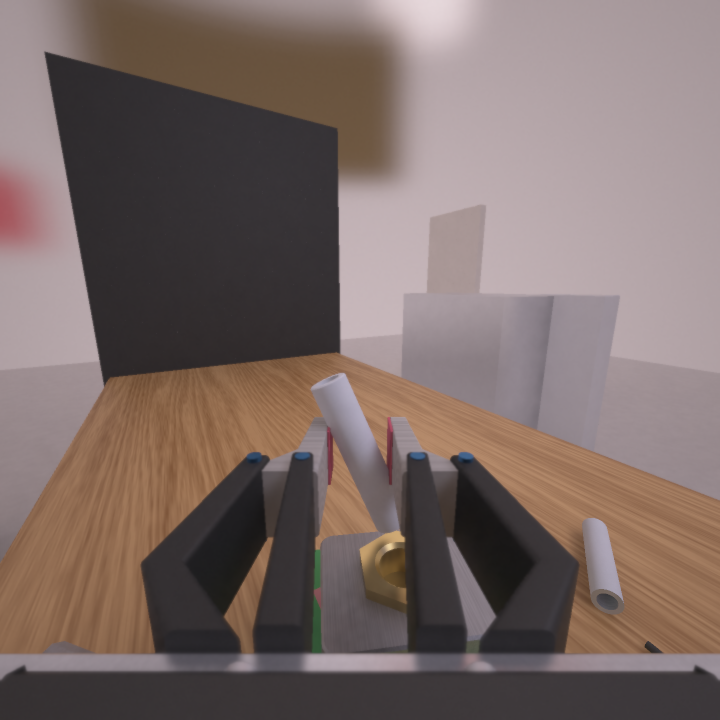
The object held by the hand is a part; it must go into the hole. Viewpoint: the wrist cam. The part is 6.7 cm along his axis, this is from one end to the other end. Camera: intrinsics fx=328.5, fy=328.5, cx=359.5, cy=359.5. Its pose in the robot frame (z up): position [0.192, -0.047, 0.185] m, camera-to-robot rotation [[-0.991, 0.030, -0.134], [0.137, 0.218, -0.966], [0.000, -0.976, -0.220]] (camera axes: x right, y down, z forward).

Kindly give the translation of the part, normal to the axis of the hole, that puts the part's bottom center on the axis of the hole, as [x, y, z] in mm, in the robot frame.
[-1.5, 13.5, 0.0]

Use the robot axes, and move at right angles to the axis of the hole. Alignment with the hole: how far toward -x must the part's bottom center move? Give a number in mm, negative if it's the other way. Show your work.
Move to the right ≈ 5.0 mm, along [-0.96, 0.27, 0.00]
Move further from the camera ≈ -12.7 mm, along [-0.27, -0.96, 0.00]
x: 5.0 × -0.96 + -12.7 × -0.27 = -1.4 mm
Answer: 1.4

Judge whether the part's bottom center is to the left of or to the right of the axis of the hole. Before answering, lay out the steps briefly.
Bottom at (391, 519), hole at (402, 563)
Gap along the axis ≈ 9.2 mm
Pushed straight in, it lands at (391, 538)
Its miss has a component of 12.2 px to the left
Scale that way ≈ 2.43 px/mm
Offset = 12.2 / 2.43 = 5.0 mm
Answer: left

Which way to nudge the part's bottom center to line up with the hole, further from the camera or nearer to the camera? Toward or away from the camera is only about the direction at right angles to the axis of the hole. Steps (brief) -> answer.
Bottom at (391, 519), hole at (402, 563)
Gap along the axis ≈ 9.2 mm
Pushed straight in, it lands at (391, 538)
Its miss has a component of 23.7 px further from the camera
Scale that way ≈ 1.87 px/mm
Offset = 23.7 / 1.87 = 12.7 mm
Answer: nearer

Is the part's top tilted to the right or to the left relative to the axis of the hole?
left

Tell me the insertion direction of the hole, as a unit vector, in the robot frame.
[0.00, 0.00, -1.00]

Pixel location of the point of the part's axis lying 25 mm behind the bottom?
(368, 469)

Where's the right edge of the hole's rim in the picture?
(427, 565)

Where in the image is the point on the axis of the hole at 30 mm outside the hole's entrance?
(405, 496)

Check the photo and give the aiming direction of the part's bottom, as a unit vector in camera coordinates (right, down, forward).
[0.40, 0.91, 0.14]

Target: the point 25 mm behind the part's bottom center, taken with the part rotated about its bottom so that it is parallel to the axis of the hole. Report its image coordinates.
(393, 467)
